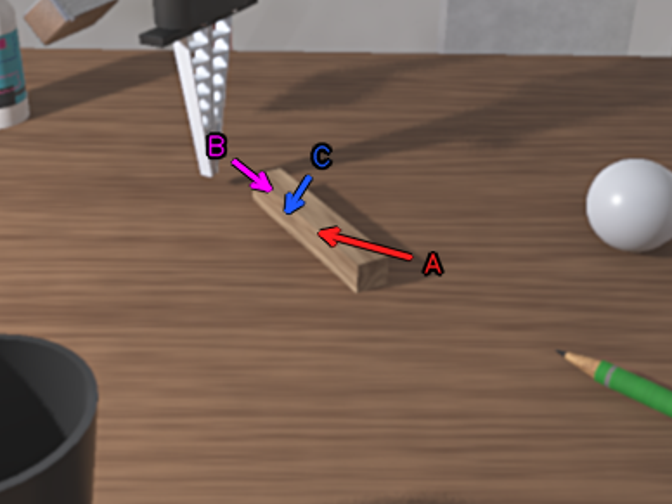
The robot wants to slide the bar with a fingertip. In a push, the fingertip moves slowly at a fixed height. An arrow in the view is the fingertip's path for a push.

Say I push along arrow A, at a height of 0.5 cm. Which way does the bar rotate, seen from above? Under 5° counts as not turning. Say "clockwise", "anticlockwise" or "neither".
clockwise
